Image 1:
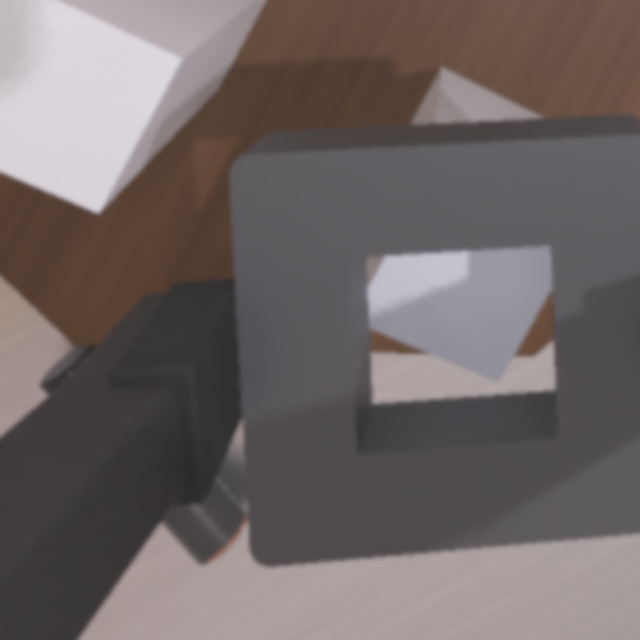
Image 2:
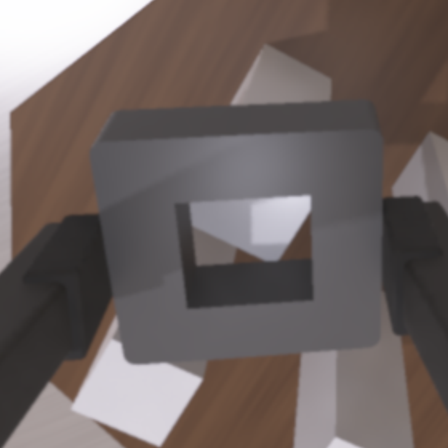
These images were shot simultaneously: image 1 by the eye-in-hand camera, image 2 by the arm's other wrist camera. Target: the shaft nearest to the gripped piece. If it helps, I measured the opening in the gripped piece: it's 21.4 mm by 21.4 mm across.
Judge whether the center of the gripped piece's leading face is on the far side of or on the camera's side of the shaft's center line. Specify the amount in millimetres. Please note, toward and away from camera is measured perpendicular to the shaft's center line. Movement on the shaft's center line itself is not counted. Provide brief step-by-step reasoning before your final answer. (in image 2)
Image 2: leading end at (251, 214), shaft at (253, 202)
Image 1: leading end at (461, 308), shaft at (465, 281)
Let g be the gap along the axis, d the offset away from image 2's camera, and s the offset to the right in image 2
s ≈ 0.2 mm
In image 2 it looks 2.0 mm out along the axis: 0.56 g + 0.83 d = 2.0
In image 1 it looks 3.0 mm out along the axis: 0.45 g - 0.87 d - 0.2 s = 3.0
Solving: g = 5.0 mm, d = -0.9 mm
So: 0.9 mm to the camera's side
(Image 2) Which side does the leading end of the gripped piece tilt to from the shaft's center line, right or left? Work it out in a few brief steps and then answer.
Leading end at (251, 214)
10 mm back along its center line: (247, 254)
If it were straight, that would be at (242, 250)
The difference has a component of 5.1 px right
At about 6.1 px/mm, that's 5.1 / 6.1 = 0.8 mm
Its tail end leans asin(0.8 / 10) = 5° that way, so its leading end points left
So: Left
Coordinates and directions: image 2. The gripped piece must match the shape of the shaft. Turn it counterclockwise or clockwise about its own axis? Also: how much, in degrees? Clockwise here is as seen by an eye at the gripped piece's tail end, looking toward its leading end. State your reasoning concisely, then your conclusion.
Across its leading end, its midline runs from (124, 221) to (374, 207)
Matched to the shaft, that would run from (134, 165) to (358, 258)
So it's rolled about 31° counterclockwise
So: 31 degrees clockwise
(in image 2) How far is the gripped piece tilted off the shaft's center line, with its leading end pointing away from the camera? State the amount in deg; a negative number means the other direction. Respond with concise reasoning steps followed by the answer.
If it were straight, the gripped piece would be seen about 35° from end-on
It's seen about 38° from end-on
Its tail end leans 38 - 35 = 3° away from the camera, so its leading end points towards the camera
So: -3
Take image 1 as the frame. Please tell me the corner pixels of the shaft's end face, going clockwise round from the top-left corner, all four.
(430, 175), (576, 243), (498, 383), (350, 320)
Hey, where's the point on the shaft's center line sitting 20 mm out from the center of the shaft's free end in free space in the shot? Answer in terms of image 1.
(465, 375)
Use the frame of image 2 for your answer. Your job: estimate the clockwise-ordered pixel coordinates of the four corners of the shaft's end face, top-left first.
(229, 135), (326, 184), (275, 265), (180, 220)
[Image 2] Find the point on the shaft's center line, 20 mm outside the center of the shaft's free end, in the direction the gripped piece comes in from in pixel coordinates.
(234, 276)
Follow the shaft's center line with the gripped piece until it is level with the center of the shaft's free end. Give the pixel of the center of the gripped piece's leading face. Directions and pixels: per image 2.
(255, 198)
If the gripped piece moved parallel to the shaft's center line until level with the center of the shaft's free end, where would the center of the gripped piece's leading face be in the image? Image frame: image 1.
(461, 288)
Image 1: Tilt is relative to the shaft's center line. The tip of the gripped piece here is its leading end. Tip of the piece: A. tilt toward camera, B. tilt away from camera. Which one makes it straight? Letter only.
A
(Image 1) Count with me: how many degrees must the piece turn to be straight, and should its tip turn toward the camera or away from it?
4 degrees, toward the camera.
